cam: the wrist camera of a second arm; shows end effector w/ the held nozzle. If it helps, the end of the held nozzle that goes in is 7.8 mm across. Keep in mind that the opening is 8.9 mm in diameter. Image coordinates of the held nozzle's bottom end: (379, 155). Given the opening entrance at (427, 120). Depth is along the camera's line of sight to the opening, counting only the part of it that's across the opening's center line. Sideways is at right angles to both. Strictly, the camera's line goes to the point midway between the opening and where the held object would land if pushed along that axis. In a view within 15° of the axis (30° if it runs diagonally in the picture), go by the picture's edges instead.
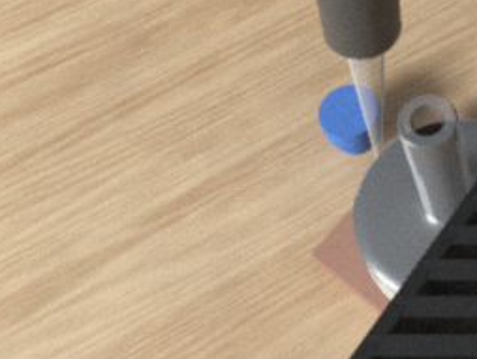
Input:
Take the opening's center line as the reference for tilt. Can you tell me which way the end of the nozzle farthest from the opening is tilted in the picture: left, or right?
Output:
Right

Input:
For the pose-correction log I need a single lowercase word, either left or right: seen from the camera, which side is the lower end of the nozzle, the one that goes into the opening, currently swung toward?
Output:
left

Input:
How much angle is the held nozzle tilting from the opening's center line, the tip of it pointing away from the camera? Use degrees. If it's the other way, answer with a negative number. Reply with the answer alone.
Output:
-0.1

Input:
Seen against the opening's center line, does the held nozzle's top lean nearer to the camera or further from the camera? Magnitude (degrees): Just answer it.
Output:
further, 0.1 degrees

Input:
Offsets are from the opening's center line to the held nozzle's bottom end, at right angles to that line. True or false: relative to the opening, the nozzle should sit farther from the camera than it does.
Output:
True

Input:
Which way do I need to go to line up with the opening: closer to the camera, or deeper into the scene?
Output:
Deeper into the scene.

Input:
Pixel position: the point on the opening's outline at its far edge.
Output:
(422, 105)

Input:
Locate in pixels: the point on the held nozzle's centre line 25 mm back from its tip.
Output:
(371, 100)

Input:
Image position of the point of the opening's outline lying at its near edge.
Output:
(432, 135)

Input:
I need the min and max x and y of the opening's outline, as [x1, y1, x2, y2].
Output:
[409, 104, 445, 136]

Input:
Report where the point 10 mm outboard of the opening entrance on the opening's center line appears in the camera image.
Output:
(422, 101)

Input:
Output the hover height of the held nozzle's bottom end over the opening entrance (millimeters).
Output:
17 mm

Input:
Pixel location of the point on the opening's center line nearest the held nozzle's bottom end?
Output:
(419, 88)

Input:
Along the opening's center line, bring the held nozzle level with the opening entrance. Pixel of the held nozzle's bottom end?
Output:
(390, 184)

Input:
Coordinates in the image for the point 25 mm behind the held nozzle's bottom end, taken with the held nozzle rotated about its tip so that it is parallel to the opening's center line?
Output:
(358, 104)
